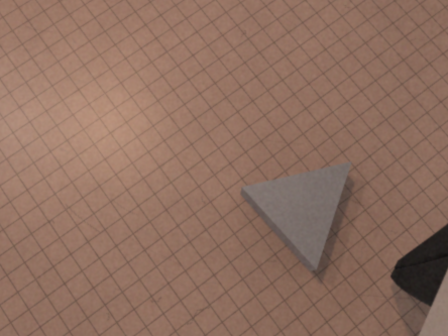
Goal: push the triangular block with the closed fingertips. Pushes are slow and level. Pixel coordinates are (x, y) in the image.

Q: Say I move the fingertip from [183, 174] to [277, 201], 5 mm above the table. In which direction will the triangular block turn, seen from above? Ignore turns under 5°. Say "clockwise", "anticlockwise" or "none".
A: none
